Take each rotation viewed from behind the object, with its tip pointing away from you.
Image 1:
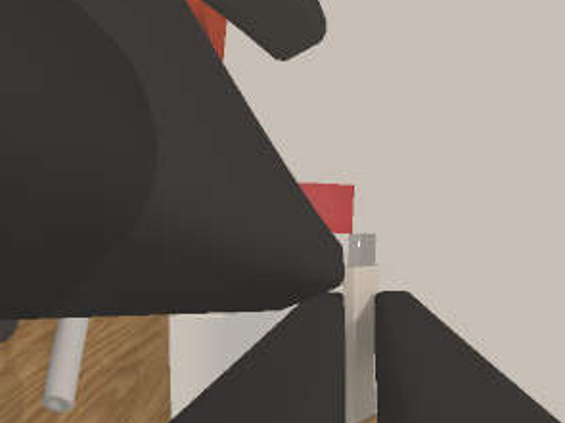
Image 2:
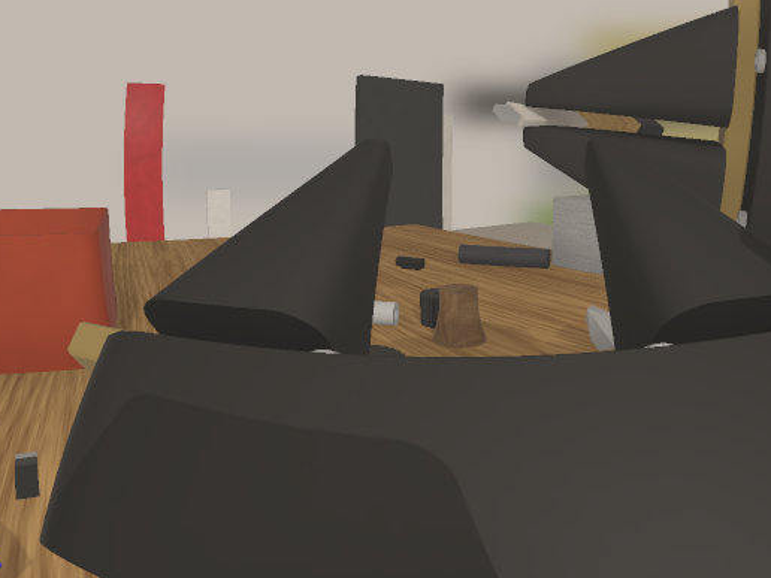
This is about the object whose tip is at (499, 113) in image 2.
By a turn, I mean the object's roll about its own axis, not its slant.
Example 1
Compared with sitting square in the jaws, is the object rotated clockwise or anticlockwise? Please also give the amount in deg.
Anticlockwise, 29°
